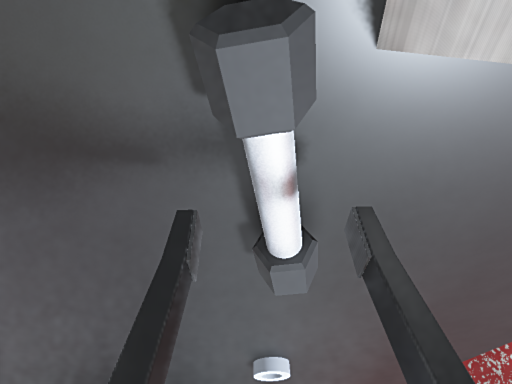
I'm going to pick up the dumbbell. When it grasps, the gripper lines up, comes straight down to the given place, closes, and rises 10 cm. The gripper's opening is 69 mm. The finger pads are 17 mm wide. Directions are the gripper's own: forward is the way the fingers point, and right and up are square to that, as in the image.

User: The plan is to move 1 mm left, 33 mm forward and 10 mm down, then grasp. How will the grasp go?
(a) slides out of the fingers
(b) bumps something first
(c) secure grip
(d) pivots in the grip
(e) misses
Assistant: c

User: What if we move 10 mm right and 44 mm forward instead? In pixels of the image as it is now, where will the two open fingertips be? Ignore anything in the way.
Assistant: [225, 160] and [346, 158]
